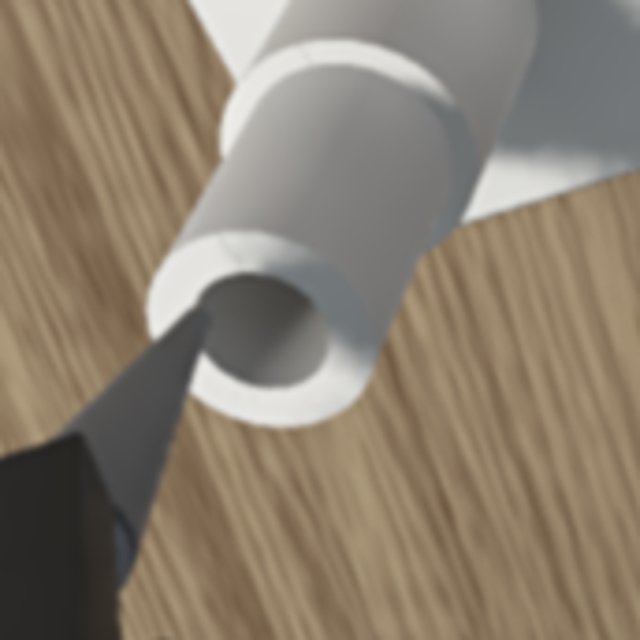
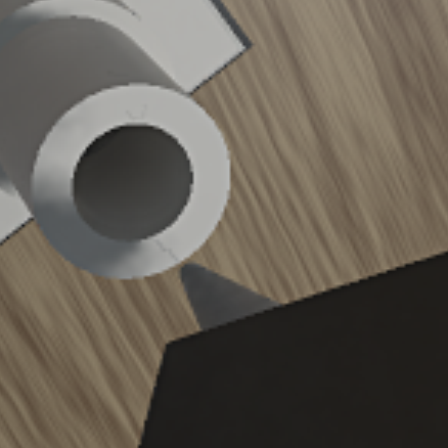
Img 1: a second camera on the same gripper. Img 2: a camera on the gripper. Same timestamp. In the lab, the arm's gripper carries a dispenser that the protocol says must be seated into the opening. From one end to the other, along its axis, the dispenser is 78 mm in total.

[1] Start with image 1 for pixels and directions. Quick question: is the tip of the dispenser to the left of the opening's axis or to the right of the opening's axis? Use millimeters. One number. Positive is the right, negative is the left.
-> -4.4

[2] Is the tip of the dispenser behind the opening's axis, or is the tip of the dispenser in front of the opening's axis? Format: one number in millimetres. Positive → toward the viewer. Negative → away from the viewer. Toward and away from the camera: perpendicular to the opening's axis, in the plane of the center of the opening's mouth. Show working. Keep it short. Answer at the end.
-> Image 1: tip at [198, 317], opening at [259, 331]
Image 2: tip at [190, 273], opening at [133, 183]
Let g be the gap along the axis, d the offset away from image 1's camera, and s the offset to the right in image 1
s ≈ -4.4 mm
In image 1 it looks 1.0 mm out along the axis: 0.63 g + 0.77 d + 0.02 s = 1.0
In image 2 it looks 8.9 mm out along the axis: 0.39 g - 0.58 d - 0.72 s = 8.9
Solving: g = 7.6 mm, d = -4.8 mm
=> 4.8

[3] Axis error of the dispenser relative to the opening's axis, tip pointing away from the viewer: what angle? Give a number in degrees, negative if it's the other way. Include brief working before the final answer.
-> Tip at [198, 317]
10 mm back along its center line: [146, 400]
If it were straight, that would be at [153, 401]
The difference has a component of 2.0 px away from the viewer
At about 10.99 px/mm, that's 2.0 / 10.99 = 0.2 mm
Its rear end leans asin(0.2 / 10) = 1° that way, so its tip points toward the viewer
=> -1

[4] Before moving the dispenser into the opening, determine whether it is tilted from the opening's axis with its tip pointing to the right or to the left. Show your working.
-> Tip at [198, 317]
10 mm back along its center line: [146, 400]
If it were straight, that would be at [153, 401]
The difference has a component of 6.3 px to the left
At about 14.82 px/mm, that's 6.3 / 14.82 = 0.4 mm
Its rear end leans asin(0.4 / 10) = 2° that way, so its tip points to the right
=> right
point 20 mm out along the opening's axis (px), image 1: [176, 499]
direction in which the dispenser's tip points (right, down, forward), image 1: [0.42, -0.61, 0.68]
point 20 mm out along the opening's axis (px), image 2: [196, 263]
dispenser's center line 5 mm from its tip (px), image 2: [209, 293]
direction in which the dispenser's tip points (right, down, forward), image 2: [-0.39, -0.34, 0.86]
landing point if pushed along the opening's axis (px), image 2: [167, 243]
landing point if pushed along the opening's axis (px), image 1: [229, 259]
